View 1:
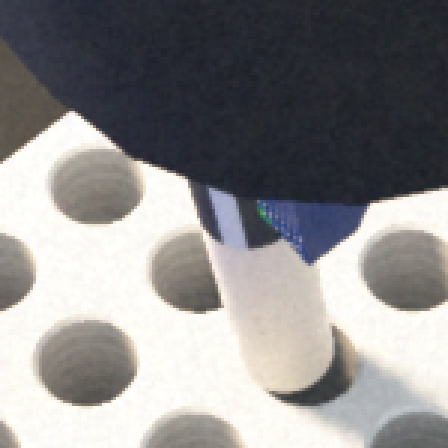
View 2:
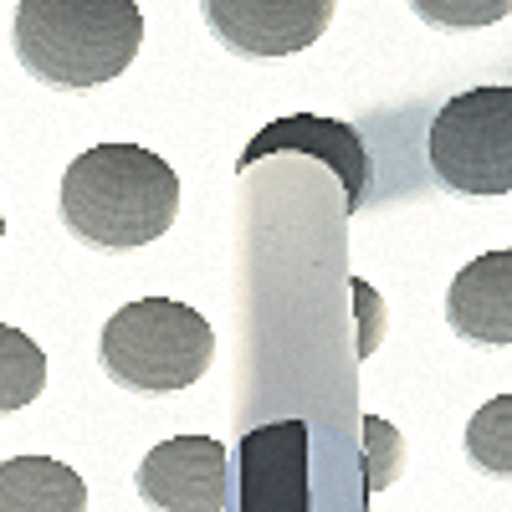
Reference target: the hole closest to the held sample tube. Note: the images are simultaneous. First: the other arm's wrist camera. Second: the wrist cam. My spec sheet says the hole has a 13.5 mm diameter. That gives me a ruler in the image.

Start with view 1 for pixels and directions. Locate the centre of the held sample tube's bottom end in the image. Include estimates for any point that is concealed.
x=286, y=352
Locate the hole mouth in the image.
x=307, y=358
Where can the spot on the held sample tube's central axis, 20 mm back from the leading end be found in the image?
x=269, y=281
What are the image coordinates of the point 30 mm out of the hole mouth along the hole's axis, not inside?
x=310, y=226
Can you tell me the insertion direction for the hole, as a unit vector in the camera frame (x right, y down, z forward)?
[0.02, 0.58, 0.81]
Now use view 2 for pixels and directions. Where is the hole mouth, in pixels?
x=304, y=172
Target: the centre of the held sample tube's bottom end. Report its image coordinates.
x=286, y=192
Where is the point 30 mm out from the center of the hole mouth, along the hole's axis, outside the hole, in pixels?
x=308, y=332
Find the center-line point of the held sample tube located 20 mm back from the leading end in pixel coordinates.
x=291, y=318
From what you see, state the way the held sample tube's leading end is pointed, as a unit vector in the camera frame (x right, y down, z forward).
[-0.03, -0.65, 0.76]
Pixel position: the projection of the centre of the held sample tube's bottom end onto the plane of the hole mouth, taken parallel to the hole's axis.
x=286, y=188
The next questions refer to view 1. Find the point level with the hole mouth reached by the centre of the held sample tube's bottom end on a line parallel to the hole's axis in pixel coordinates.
x=286, y=356
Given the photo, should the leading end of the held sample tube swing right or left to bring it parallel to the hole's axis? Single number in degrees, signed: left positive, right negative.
6.0
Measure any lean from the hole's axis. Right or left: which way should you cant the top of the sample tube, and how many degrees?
Right, 6.0 degrees
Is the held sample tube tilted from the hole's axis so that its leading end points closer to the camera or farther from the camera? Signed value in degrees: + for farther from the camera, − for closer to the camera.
5.7
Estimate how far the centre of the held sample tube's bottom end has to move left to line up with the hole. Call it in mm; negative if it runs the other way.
-2.8
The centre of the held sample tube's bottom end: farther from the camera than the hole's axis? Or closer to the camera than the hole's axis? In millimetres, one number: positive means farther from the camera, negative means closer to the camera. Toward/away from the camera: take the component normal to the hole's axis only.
0.3
